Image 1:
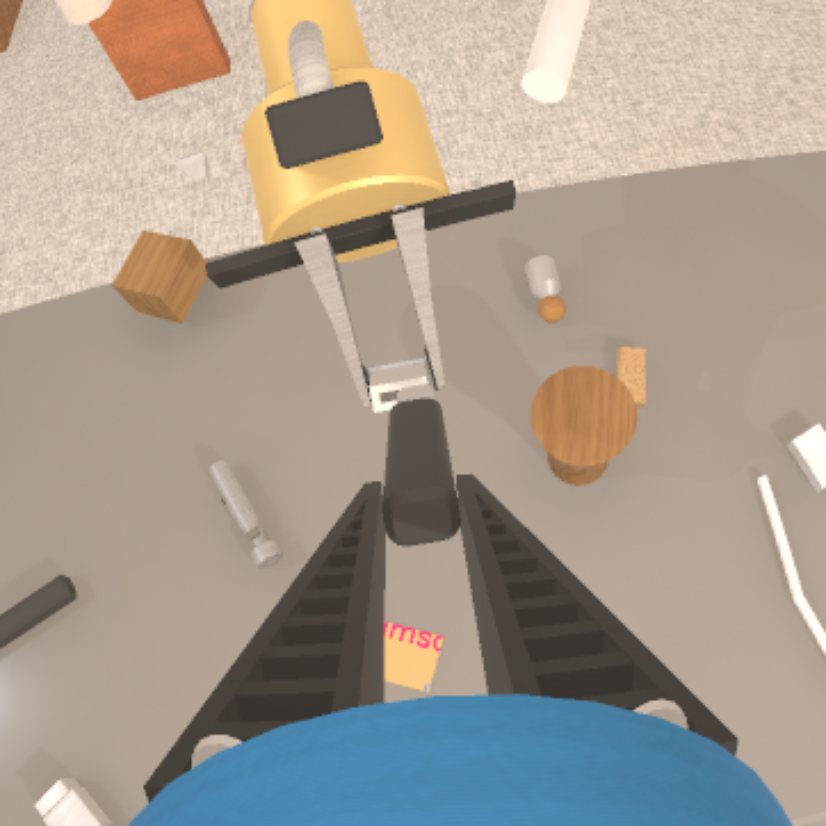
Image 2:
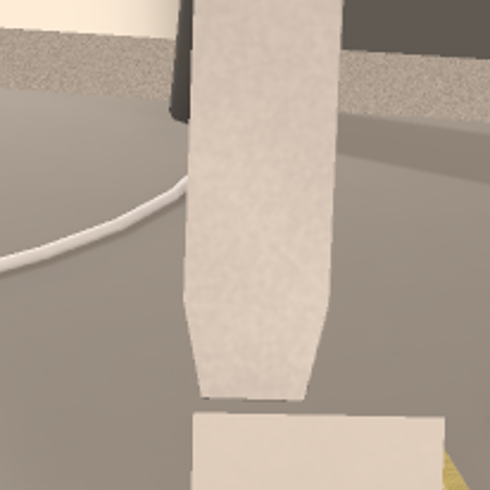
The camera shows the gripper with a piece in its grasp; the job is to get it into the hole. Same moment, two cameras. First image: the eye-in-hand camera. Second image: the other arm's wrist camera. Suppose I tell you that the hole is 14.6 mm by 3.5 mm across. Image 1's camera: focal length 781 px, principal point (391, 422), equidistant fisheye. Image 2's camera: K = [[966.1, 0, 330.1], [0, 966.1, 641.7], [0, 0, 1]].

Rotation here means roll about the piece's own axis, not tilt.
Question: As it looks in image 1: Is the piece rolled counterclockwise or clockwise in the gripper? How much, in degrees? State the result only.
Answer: Counterclockwise, 5.2 degrees

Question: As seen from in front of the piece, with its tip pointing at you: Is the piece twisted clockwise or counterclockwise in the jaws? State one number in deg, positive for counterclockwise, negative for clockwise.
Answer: -5.2
